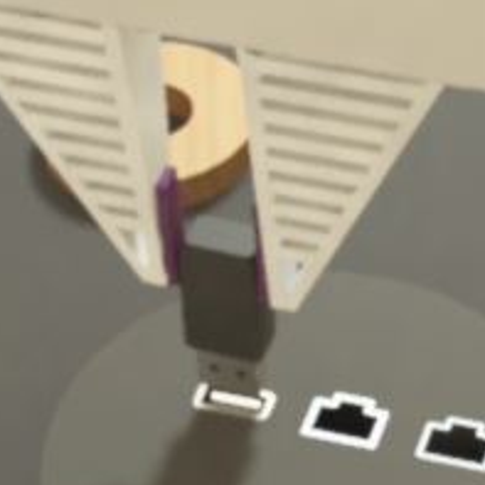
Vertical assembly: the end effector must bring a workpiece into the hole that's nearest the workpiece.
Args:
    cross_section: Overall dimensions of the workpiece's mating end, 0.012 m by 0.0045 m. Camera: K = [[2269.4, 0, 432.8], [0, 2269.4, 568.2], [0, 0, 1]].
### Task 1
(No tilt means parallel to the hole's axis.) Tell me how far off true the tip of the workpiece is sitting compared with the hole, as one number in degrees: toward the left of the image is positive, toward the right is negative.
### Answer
2°
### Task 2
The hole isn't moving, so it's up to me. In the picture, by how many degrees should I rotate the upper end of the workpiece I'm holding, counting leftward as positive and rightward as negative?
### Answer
2°
